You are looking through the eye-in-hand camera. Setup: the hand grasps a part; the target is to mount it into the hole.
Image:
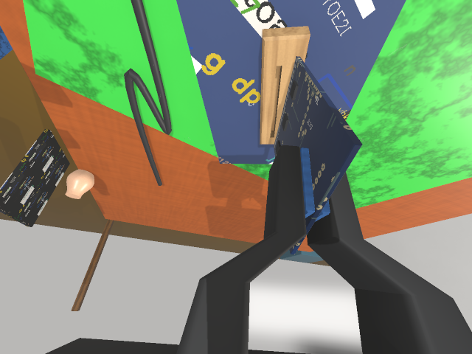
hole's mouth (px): x=275, y=108
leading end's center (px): x=284, y=108
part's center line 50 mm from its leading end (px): x=305, y=180
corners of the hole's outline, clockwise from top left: x=276, y=66, x=282, y=65, x=274, y=137, x=270, y=137
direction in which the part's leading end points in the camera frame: [0.05, -0.69, 0.72]
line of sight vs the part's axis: 27 degrees
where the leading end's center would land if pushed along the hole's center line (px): x=283, y=97
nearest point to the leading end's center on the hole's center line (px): x=275, y=118
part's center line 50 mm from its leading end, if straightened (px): x=293, y=203
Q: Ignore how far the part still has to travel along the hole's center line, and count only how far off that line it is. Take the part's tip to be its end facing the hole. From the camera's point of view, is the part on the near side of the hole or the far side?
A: The near side.
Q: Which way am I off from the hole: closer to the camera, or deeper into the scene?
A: Closer to the camera.
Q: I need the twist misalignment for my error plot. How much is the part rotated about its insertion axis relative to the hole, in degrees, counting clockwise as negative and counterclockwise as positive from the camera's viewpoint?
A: -8°
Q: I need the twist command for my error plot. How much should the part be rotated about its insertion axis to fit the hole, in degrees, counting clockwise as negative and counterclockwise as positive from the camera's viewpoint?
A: 8°
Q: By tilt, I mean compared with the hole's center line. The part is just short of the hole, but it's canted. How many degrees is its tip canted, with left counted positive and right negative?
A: +4°
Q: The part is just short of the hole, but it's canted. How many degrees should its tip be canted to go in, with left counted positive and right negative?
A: -4°
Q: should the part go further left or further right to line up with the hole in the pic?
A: further left
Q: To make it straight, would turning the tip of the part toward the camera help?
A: Yes
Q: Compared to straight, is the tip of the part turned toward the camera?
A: No
